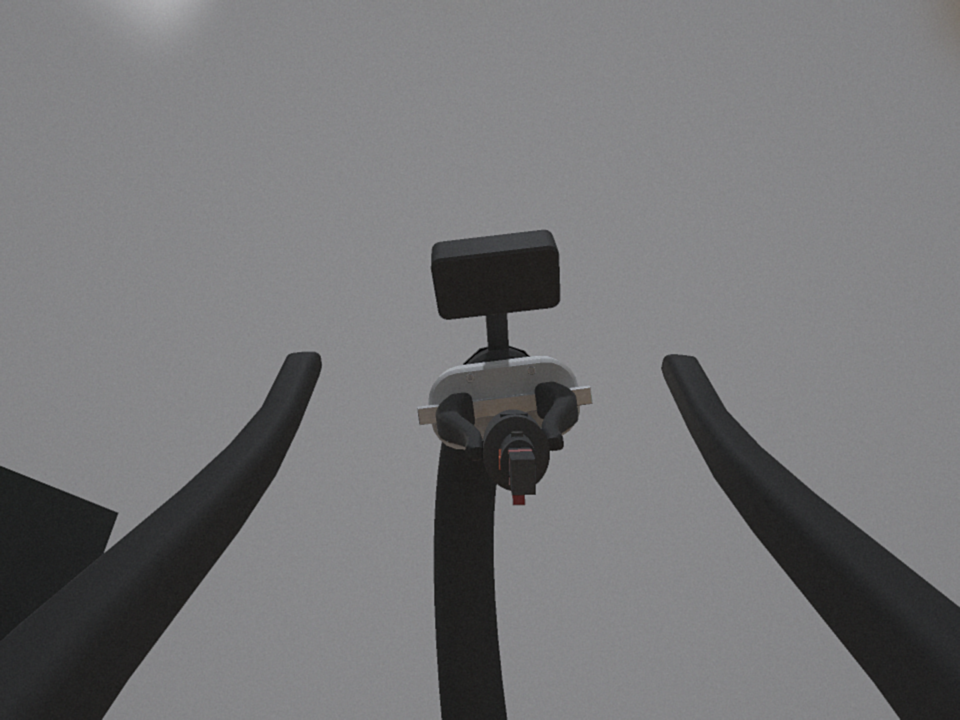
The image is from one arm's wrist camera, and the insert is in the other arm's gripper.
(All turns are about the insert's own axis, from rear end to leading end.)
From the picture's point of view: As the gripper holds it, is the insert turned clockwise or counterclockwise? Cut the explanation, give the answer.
Clockwise

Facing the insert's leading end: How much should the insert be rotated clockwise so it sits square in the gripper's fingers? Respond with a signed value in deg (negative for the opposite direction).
-6

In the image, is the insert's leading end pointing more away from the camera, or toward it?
Toward
